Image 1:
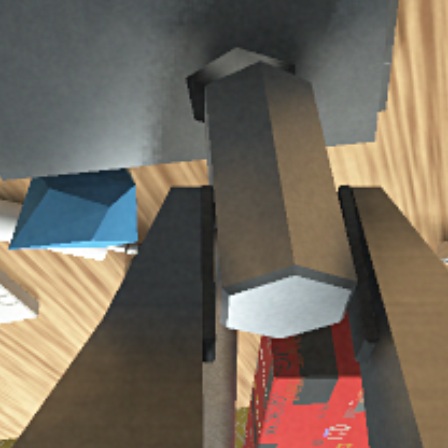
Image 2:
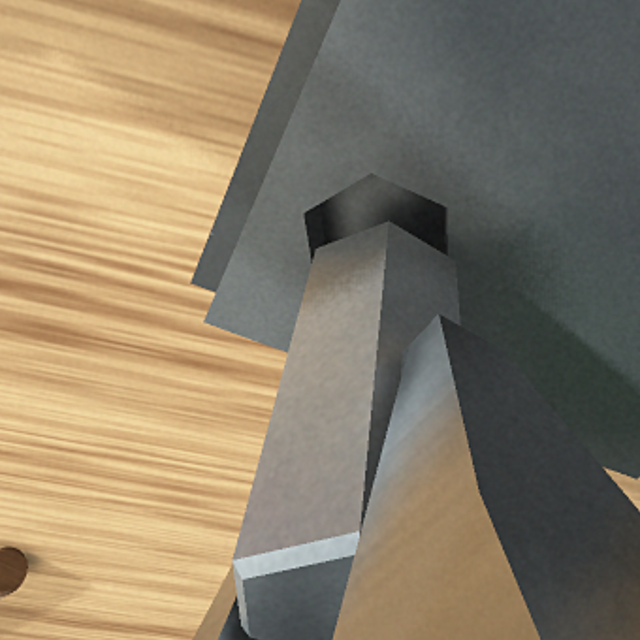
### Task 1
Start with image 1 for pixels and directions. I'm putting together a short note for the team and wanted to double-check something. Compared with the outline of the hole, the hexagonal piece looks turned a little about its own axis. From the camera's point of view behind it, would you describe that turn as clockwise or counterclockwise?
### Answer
Clockwise
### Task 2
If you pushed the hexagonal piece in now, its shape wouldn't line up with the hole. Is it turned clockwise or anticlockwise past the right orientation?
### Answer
It's turned clockwise past it.
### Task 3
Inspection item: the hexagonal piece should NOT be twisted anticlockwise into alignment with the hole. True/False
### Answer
False
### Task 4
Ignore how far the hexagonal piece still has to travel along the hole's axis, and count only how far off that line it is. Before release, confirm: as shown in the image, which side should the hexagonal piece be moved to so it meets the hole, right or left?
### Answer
Left
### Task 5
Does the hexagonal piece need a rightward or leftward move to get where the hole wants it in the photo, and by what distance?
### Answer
Leftward, 2.1 mm
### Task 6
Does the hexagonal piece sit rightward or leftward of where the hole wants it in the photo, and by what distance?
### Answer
Rightward, 2.1 mm
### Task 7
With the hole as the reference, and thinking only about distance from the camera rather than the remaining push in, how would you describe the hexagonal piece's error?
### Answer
Closer to the camera than the target
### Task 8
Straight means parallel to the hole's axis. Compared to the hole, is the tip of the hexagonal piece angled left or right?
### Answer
Left.
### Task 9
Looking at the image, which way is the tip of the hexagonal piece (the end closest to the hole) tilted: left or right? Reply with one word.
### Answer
left
